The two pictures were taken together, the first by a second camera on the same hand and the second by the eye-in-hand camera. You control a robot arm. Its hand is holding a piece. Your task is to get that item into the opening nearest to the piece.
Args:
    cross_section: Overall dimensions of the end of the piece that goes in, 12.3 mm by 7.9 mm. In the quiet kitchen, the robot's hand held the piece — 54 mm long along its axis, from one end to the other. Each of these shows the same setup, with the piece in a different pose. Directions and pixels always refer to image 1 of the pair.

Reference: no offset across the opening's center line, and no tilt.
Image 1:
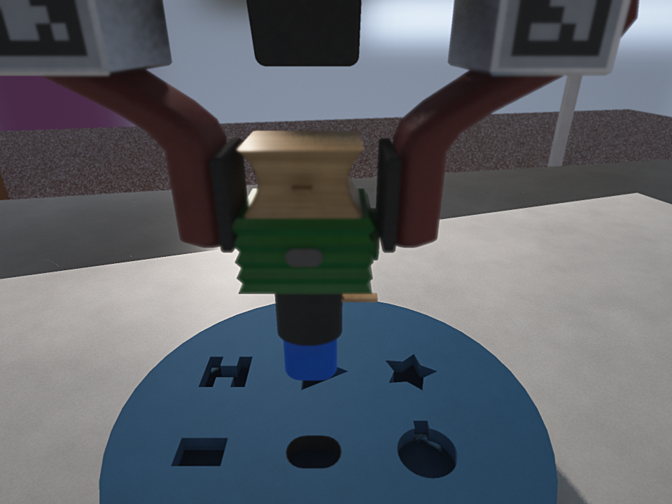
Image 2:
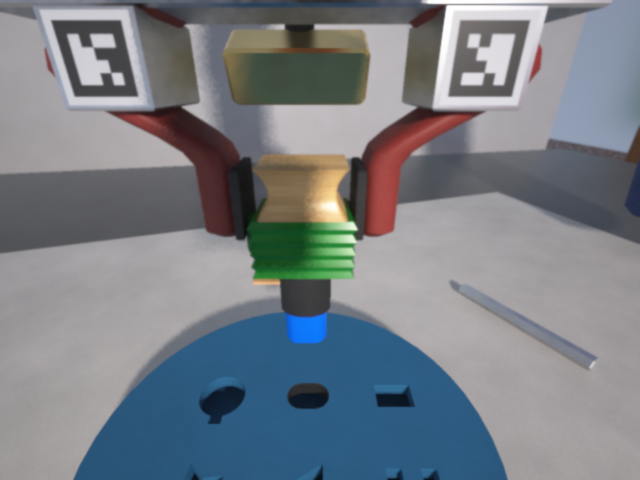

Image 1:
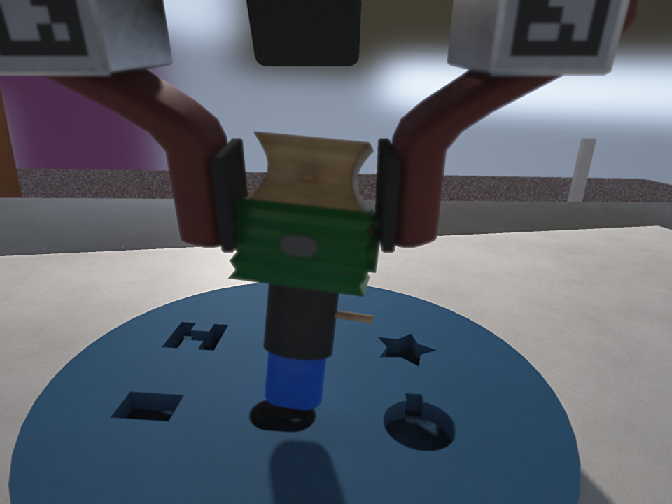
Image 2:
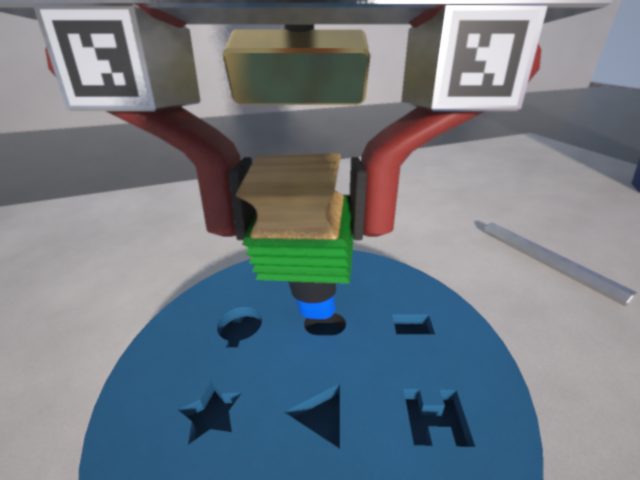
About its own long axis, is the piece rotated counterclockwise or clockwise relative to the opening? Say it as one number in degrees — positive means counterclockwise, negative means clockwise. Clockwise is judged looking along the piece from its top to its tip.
-6

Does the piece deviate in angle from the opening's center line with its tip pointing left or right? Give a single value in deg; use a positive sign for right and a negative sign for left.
-5

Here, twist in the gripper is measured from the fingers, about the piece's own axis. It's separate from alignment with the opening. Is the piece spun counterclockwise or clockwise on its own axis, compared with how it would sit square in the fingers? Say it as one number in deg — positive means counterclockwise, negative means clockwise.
-8
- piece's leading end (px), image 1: [293, 399]
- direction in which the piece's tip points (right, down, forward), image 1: [-0.11, 0.98, 0.15]

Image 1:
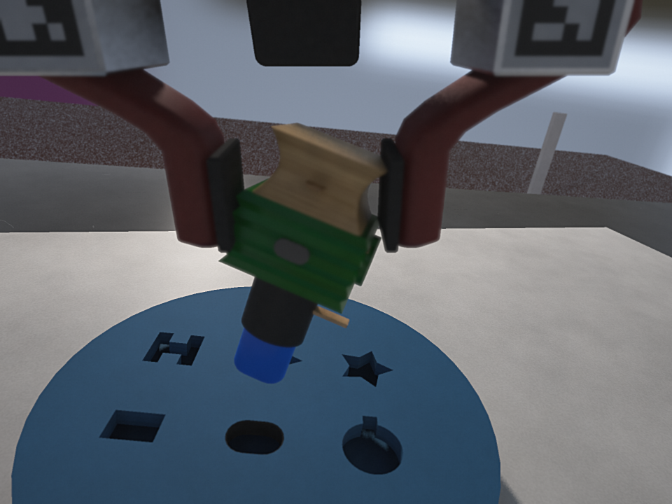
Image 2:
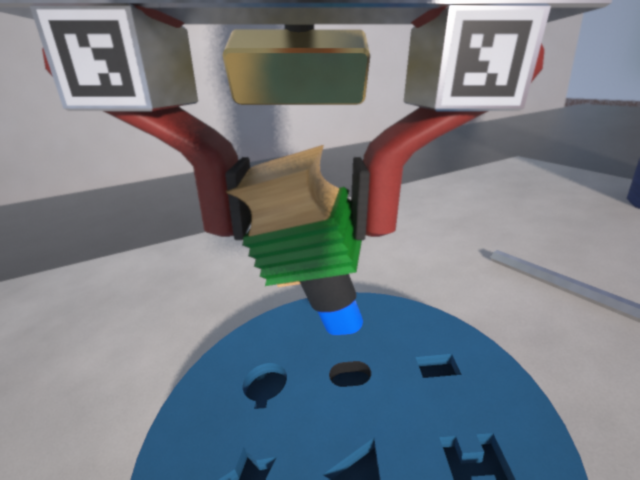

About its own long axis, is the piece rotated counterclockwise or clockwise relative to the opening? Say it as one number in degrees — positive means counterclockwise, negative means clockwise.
-13

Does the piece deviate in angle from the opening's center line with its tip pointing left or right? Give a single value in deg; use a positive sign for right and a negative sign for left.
-12

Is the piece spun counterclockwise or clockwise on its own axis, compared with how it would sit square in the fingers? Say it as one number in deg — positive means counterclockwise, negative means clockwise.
-12
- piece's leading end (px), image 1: [258, 368]
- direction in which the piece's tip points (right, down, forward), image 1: [-0.34, 0.87, 0.37]
